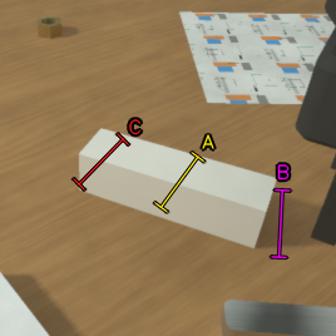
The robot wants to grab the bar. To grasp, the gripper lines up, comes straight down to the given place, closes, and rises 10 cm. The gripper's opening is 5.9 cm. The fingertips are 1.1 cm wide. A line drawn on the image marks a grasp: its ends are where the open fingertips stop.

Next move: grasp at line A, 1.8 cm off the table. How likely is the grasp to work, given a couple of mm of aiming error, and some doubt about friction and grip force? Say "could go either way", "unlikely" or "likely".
likely
